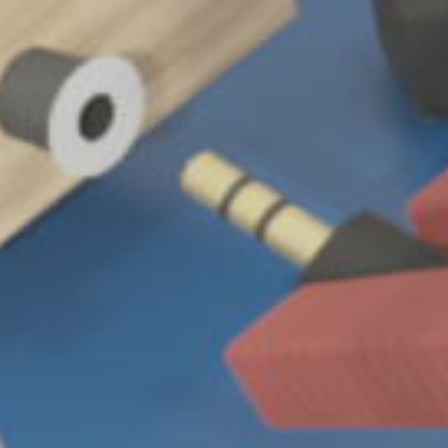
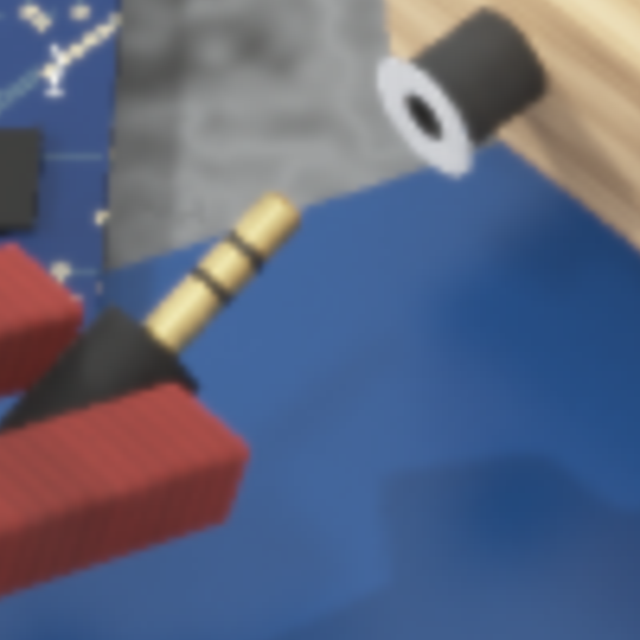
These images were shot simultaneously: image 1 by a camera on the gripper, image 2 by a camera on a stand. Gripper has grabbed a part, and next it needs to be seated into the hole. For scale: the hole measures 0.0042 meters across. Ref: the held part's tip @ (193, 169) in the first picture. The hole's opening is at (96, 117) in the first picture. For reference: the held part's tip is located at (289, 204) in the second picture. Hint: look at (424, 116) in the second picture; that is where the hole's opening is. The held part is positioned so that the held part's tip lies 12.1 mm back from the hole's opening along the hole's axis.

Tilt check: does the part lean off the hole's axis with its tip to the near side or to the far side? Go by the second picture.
near side

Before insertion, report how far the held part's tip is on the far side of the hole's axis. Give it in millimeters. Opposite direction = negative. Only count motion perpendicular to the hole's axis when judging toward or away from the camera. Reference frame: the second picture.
1.1

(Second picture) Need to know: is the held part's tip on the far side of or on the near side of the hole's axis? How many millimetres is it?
1.1 mm to the far side

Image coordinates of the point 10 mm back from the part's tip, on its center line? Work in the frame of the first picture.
(294, 234)

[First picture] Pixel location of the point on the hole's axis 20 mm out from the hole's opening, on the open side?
(279, 183)

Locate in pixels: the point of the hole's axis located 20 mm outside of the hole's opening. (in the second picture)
(217, 270)

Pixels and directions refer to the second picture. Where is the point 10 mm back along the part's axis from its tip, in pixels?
(193, 305)

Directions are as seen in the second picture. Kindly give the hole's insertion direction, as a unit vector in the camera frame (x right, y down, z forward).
[0.71, -0.53, 0.46]

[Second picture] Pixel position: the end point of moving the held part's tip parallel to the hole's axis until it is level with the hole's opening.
(413, 112)

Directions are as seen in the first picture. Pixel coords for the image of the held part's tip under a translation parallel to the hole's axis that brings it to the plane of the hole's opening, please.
(87, 130)

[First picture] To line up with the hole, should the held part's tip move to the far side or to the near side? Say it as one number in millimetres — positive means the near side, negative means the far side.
-0.4

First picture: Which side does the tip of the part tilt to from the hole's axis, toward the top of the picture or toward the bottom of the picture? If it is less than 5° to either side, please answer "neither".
up

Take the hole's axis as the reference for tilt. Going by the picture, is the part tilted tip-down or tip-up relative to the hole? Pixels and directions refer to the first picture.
tip-up
